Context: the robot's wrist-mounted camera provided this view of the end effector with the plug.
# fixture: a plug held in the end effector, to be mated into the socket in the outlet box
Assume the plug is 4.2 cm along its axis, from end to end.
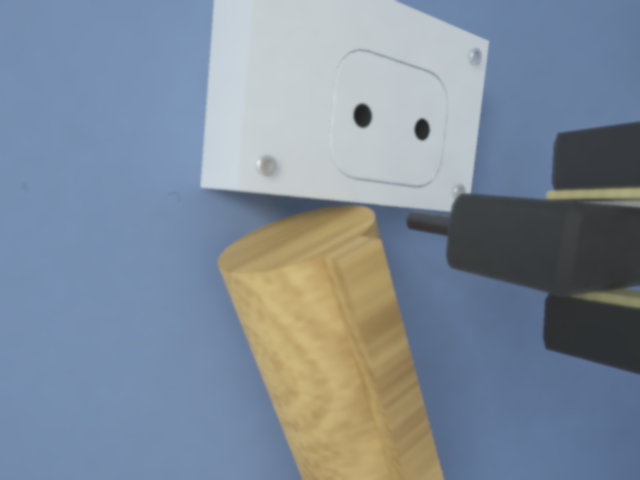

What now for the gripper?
Turn the plug 2° clockwise, as seen from its tail end. Shift the plug 24 mm up in the image and 9 mm toward the camera. Then push it straight in.
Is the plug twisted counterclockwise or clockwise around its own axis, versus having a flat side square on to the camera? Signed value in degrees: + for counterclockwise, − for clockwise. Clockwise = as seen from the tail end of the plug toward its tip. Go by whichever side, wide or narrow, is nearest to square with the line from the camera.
5
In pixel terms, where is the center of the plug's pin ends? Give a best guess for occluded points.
(439, 221)
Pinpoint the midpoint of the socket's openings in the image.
(393, 123)
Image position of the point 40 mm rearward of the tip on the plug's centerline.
(616, 247)
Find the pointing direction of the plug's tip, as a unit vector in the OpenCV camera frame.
[-0.56, -0.15, 0.82]
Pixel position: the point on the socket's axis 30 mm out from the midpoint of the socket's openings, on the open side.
(503, 107)
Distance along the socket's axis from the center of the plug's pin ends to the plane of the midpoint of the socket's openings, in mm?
7 mm
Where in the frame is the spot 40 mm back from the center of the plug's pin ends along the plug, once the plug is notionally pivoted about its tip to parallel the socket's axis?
(615, 241)
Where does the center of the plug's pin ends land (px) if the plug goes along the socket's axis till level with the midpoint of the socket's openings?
(419, 218)
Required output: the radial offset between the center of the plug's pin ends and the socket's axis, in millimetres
25 mm
